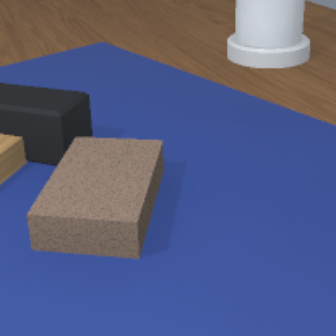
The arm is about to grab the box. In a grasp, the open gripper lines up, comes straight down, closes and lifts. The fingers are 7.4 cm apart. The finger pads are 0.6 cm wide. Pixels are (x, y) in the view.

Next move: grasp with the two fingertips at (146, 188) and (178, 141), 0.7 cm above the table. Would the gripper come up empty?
Yes.
